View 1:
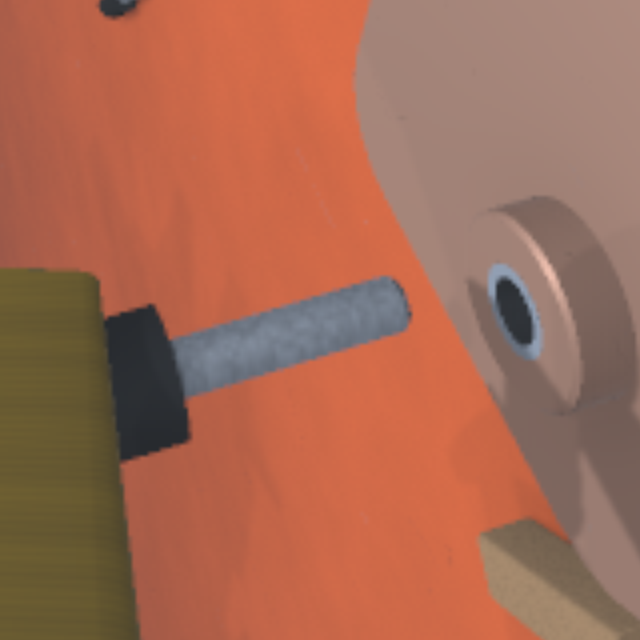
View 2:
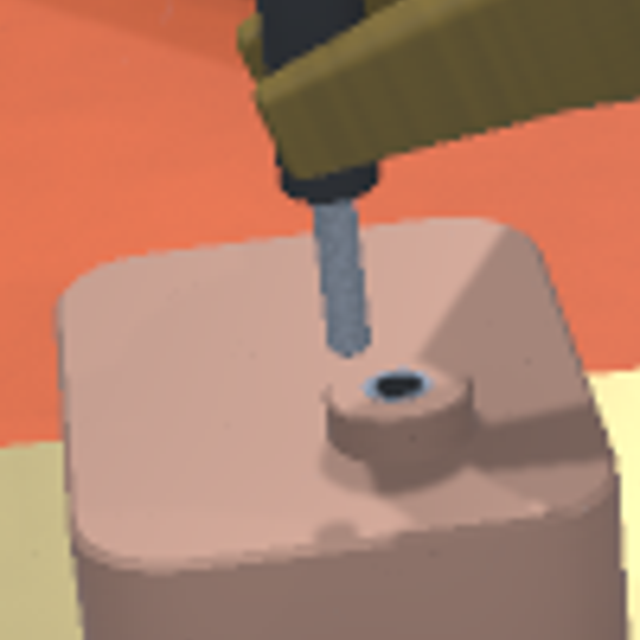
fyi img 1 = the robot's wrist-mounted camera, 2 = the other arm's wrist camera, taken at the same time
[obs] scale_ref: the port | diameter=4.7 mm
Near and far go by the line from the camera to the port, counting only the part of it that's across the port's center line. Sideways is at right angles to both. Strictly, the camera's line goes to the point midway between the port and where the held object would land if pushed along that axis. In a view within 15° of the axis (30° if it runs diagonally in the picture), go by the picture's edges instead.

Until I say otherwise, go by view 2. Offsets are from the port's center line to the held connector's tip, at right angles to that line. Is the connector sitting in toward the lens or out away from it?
in
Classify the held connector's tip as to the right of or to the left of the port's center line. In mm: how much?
left, 4 mm
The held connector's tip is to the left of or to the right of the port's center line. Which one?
left
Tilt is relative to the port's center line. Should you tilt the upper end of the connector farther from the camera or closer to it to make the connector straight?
farther
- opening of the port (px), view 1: (514, 311)
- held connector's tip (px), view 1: (402, 300)
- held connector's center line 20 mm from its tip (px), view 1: (143, 379)
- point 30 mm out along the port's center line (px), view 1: (110, 427)
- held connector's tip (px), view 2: (350, 349)
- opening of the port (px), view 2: (397, 385)
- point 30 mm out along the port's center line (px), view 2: (369, 89)
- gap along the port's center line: 6 mm
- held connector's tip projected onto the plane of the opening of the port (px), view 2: (356, 406)
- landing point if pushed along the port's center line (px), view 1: (474, 280)
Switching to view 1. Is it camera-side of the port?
No.
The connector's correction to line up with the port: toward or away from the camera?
Toward
